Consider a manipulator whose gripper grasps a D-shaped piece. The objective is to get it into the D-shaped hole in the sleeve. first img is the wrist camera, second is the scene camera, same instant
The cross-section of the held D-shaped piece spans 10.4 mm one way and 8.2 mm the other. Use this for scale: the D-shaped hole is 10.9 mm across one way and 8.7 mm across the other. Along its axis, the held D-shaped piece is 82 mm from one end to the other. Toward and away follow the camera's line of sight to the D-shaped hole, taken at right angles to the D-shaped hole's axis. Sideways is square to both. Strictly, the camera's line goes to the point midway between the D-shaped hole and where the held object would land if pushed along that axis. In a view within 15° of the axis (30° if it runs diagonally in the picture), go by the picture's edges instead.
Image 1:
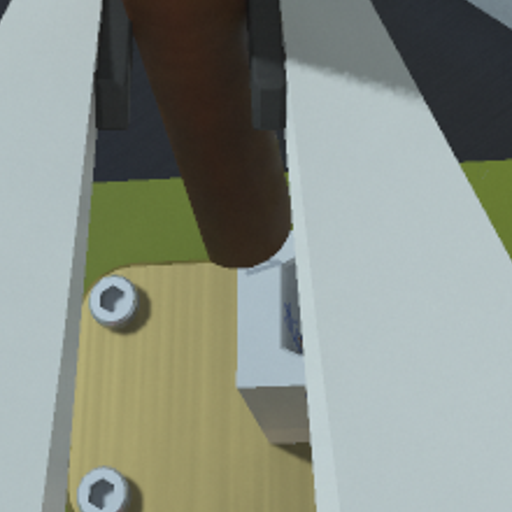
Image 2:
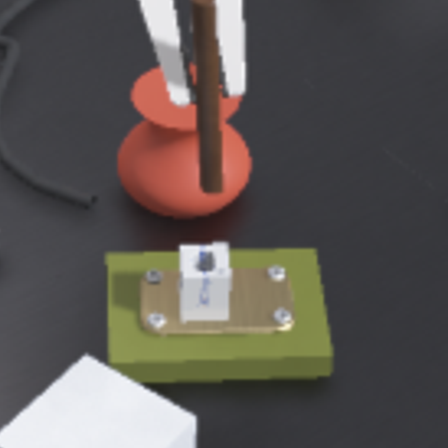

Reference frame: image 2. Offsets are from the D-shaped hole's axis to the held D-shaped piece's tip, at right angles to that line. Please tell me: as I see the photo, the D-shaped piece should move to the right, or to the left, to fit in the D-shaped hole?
To the left
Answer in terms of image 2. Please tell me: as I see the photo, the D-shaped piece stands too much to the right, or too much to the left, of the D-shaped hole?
Too much to the right
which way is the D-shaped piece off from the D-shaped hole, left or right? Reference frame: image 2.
right
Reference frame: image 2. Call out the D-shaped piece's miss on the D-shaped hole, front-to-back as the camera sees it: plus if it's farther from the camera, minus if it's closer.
+2.8 mm
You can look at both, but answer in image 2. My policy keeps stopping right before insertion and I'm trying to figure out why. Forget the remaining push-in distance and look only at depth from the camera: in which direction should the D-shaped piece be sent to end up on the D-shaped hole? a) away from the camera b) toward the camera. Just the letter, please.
b
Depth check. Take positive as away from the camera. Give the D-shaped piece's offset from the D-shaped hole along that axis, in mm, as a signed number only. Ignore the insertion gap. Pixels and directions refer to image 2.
+2.8
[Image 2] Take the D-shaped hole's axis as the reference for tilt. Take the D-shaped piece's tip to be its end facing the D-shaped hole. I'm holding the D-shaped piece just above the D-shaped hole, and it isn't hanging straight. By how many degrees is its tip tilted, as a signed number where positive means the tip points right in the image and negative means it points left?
4.1°
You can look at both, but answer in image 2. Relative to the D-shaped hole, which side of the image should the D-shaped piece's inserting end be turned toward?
Left
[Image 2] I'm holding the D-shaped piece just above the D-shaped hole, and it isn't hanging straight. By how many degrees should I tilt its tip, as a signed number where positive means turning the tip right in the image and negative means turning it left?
-4.1°
